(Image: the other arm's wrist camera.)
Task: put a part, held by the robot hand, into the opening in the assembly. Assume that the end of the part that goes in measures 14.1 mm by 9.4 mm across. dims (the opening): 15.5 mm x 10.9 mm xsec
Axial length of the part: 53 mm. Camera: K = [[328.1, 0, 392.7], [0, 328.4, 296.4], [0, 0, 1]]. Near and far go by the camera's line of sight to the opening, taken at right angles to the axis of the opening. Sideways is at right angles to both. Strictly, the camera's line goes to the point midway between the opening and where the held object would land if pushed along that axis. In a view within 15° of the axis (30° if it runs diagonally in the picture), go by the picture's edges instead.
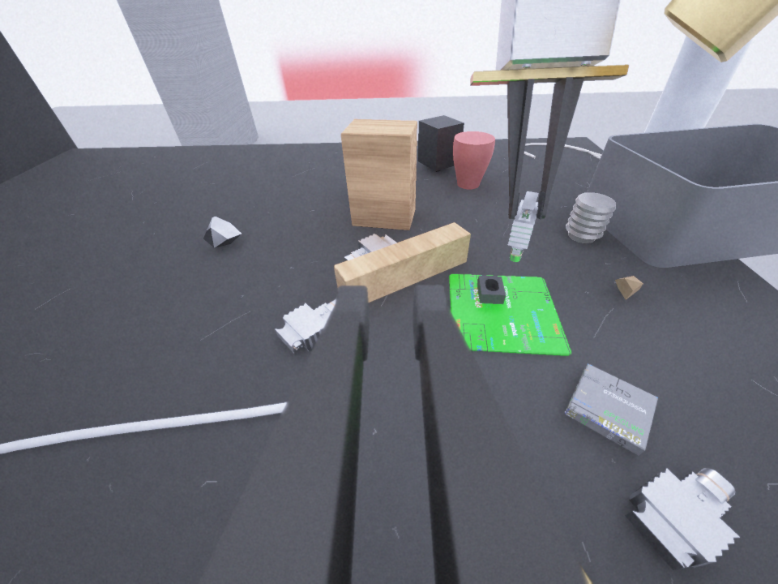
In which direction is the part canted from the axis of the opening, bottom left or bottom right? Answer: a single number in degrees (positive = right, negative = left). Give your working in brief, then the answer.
Bottom at (515, 256)
50 mm back along its center line: (529, 204)
If it were straight, that would be at (531, 201)
The difference has a component of 1.3 px left
At about 1.44 px/mm, that's 1.3 / 1.44 = 0.9 mm
Its top leans asin(0.9 / 50) = 1° that way, so its bottom points right
So: 1
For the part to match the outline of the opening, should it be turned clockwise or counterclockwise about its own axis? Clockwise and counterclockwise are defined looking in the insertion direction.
counterclockwise
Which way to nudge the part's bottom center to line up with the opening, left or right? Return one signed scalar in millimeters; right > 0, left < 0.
-12.3
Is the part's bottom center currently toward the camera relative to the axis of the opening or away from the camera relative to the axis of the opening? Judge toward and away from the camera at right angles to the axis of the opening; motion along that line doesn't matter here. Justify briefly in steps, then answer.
Bottom at (515, 256), opening at (491, 284)
Gap along the axis ≈ 15.2 mm
Pushed straight in, it lands at (511, 270)
Its miss has a component of 18.1 px away from the camera
Scale that way ≈ 0.73 px/mm
Offset = 18.1 / 0.73 = 24.8 mm
So: away
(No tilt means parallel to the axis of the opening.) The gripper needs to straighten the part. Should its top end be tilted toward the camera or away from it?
away
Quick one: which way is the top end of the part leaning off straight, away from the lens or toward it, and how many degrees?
Toward the lens, 5°
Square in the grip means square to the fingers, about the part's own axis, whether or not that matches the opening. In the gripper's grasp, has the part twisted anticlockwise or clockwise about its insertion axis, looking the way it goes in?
Clockwise
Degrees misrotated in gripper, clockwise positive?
+21°
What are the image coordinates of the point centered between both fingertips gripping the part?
(526, 218)
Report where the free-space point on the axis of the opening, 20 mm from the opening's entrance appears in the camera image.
(496, 265)
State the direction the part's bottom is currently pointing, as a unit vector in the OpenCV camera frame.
[0.07, 0.67, 0.73]
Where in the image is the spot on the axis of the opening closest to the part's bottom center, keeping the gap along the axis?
(495, 270)
